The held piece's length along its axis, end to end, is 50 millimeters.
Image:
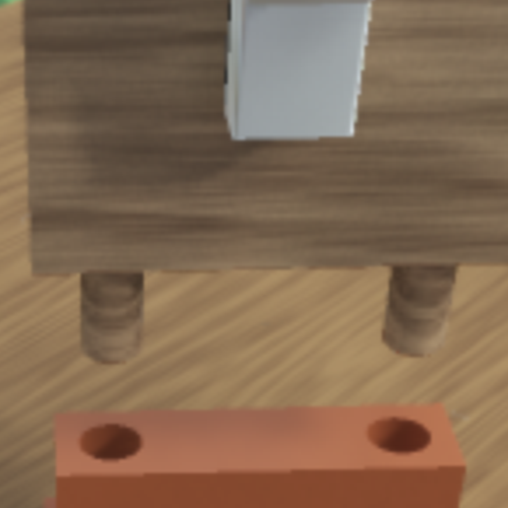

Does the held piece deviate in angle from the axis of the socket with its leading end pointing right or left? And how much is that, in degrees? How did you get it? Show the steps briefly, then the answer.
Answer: Leading end at (261, 347)
20 mm back along its center line: (273, 205)
If it were straight, that would be at (273, 205)
The difference has a component of 0.0 px right
At about 8.21 px/mm, that's 0.0 / 8.21 = 0.0 mm
Its back end leans asin(0.0 / 20) = 0° that way
Answer: 0°
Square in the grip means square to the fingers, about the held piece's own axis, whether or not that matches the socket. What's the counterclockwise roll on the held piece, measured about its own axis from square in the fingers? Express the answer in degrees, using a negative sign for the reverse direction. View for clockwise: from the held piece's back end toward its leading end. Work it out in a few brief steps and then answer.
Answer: Across its leading end, its midline runs from (81, 351) to (442, 342)
Square in the fingers, that would run from (81, 351) to (442, 342)
So it's rolled about 0°
Answer: 0
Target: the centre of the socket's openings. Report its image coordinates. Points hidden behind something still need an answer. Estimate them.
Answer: (254, 438)
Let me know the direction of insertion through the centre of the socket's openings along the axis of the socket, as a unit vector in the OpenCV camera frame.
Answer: [0.02, 0.77, 0.64]
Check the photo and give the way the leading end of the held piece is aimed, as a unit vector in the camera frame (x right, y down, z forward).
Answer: [0.02, 0.77, 0.64]
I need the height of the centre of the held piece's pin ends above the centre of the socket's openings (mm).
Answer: 14.5
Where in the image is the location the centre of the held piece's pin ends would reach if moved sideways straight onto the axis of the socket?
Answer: (261, 347)
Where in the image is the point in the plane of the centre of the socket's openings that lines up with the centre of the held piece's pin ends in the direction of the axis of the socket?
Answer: (254, 438)
